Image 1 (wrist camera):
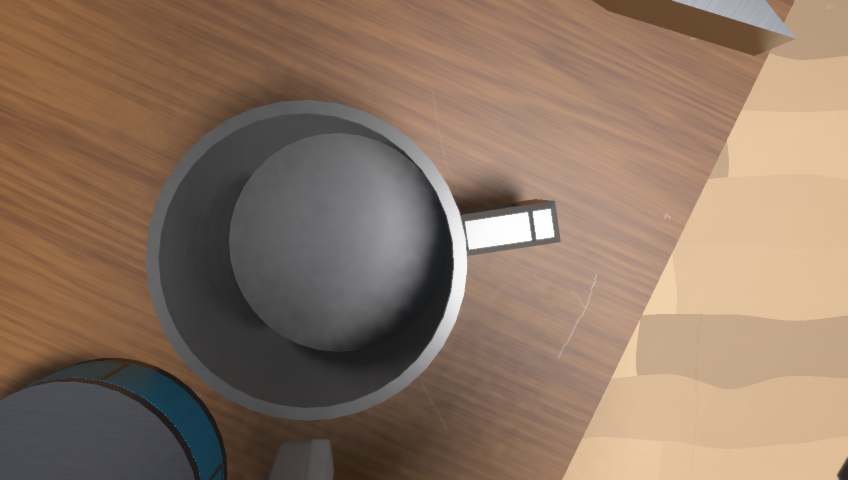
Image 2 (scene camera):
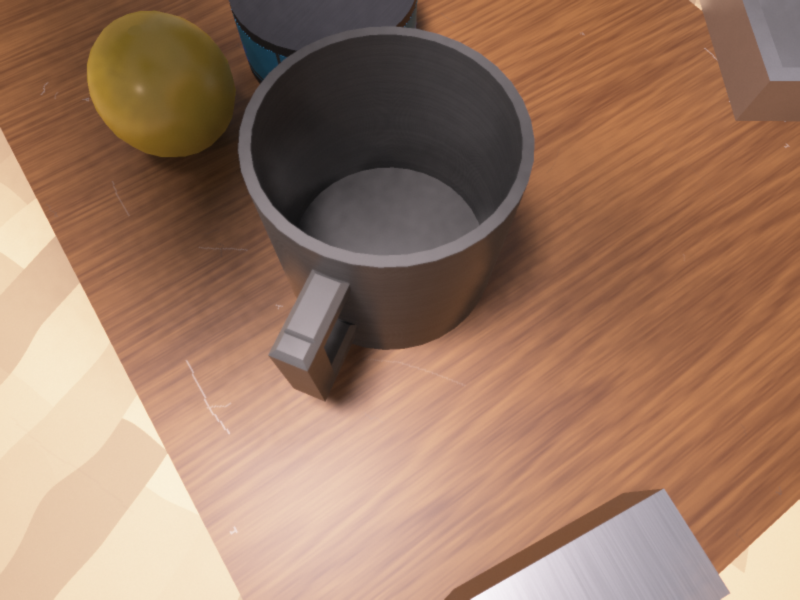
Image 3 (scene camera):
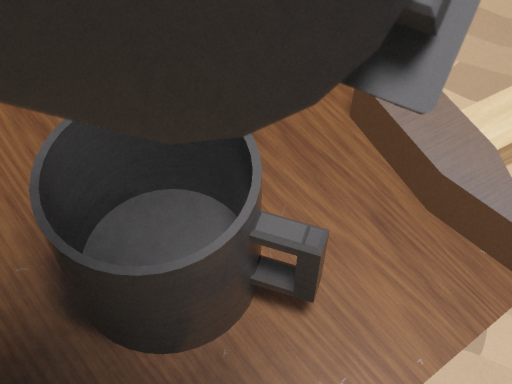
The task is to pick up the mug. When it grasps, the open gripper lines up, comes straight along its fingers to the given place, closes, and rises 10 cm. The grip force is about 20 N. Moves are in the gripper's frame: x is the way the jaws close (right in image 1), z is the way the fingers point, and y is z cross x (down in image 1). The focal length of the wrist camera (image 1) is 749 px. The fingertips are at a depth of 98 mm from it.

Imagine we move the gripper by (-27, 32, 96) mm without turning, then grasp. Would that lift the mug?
No
